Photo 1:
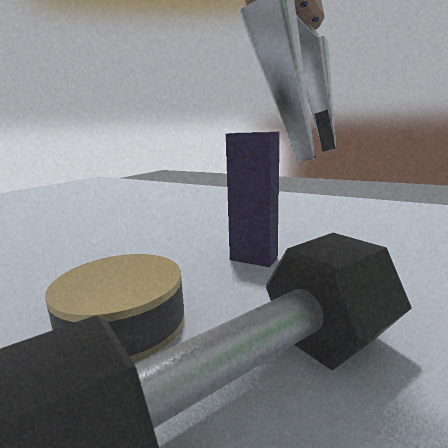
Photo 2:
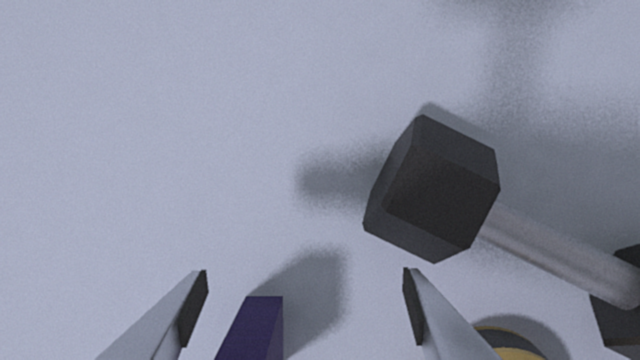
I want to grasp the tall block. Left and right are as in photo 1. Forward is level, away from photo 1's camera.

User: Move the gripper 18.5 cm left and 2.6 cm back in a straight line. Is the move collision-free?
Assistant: No
